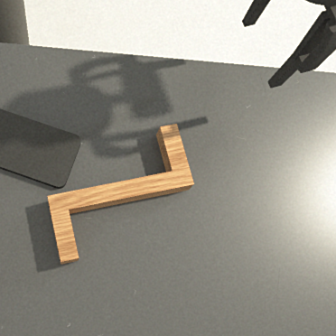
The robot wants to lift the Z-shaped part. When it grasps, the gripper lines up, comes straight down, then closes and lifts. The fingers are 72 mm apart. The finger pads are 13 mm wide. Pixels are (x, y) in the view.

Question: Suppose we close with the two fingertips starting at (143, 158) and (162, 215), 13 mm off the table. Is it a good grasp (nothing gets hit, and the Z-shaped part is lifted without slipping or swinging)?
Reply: Yes
